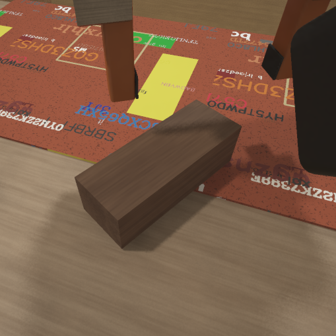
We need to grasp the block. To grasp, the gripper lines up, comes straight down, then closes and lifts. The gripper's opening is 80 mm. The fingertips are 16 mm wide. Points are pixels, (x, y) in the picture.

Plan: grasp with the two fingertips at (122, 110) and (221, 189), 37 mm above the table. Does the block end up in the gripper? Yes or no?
No
